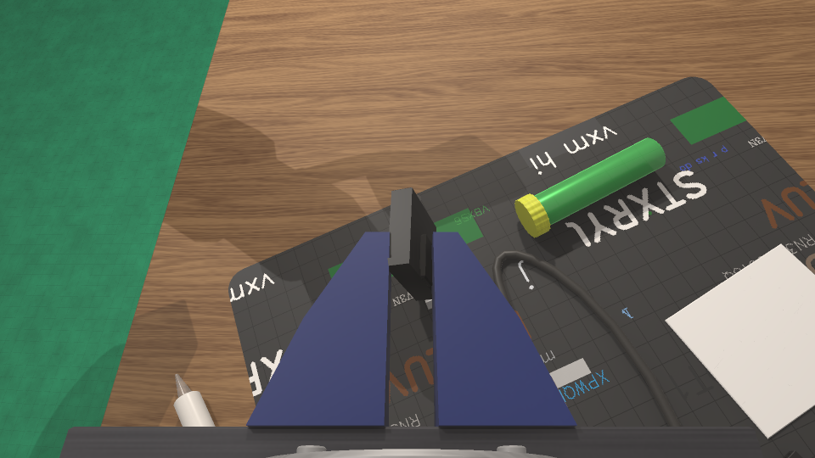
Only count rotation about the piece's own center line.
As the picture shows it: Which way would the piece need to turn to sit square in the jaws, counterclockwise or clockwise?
clockwise

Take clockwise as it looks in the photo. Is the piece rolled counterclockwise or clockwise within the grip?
counterclockwise
